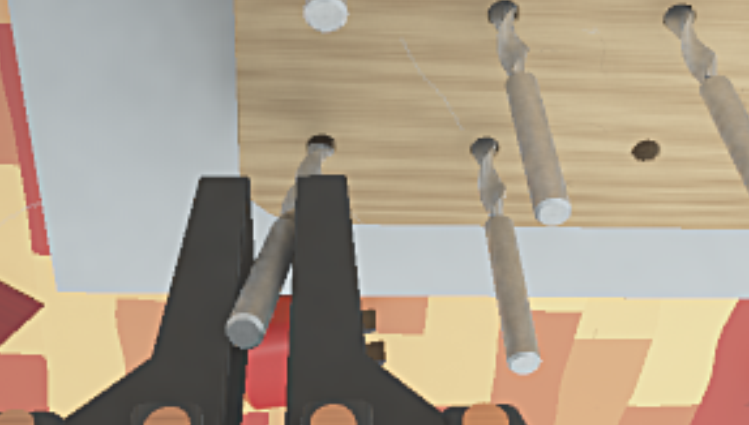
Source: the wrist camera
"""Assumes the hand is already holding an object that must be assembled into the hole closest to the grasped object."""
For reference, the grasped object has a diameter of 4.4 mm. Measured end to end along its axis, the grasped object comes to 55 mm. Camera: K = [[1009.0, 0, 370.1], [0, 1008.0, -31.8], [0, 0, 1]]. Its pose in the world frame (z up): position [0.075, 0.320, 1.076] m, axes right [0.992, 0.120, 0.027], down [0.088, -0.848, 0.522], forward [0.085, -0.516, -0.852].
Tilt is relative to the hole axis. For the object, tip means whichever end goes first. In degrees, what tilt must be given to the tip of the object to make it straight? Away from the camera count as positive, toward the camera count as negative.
-20.3°
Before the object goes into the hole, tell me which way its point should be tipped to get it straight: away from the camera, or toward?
Toward
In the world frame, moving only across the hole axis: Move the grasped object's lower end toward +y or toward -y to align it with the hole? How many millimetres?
0 mm
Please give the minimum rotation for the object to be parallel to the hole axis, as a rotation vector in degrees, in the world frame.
[19, 10, 0]
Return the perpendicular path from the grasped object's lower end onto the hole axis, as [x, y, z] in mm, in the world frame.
[0.0, 0.1, 0.0]
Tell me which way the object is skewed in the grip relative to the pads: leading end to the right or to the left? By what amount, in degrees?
right, 7.8°
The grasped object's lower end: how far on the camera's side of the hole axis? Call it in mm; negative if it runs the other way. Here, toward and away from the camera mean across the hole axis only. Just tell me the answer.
0
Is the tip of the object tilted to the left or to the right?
The tip is tilted to the right.
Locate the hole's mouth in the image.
(321, 146)
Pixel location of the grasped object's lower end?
(321, 149)
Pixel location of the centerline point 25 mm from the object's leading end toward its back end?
(293, 215)
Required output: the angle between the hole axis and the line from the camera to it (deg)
41.5°
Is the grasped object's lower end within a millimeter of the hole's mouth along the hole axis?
yes
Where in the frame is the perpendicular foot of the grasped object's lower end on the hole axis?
(321, 149)
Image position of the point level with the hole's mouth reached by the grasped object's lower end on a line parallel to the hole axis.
(321, 146)
